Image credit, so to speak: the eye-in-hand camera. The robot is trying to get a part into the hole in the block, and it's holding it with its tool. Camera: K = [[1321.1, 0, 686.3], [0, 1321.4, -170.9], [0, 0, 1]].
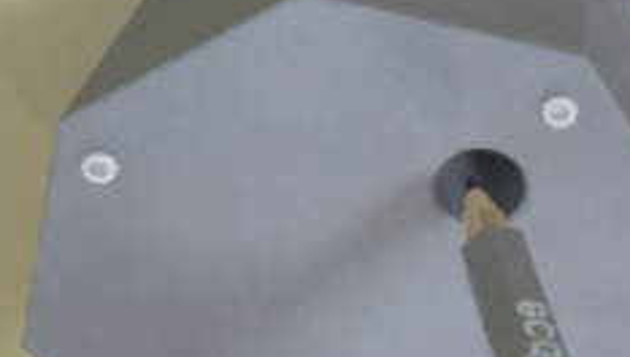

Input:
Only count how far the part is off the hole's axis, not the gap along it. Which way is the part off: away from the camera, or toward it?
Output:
toward
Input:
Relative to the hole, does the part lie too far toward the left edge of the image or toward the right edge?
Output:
It lies too far toward the left edge.
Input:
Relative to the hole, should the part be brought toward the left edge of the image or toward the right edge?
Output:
It should be brought toward the right edge.
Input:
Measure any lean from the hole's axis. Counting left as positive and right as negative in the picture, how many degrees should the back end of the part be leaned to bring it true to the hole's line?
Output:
16°
